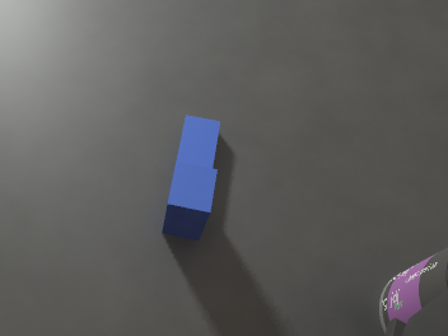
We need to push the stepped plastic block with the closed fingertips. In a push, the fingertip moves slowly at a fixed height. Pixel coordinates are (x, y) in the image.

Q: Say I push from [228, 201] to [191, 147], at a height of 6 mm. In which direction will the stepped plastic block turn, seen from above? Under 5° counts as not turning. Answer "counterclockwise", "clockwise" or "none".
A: counterclockwise
